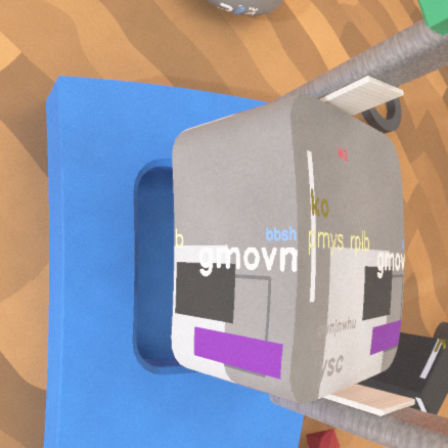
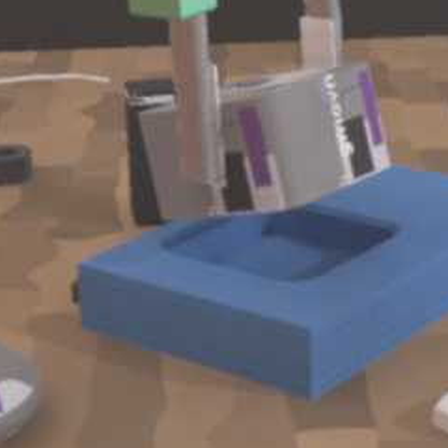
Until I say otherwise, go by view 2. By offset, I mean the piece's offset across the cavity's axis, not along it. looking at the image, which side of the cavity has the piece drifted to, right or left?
left

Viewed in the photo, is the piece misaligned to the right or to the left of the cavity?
Left

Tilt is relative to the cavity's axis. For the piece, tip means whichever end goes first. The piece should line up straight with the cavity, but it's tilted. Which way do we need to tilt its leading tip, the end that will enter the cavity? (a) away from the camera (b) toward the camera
a

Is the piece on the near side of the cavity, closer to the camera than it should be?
Yes

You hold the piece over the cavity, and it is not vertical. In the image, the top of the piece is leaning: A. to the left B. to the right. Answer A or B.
A
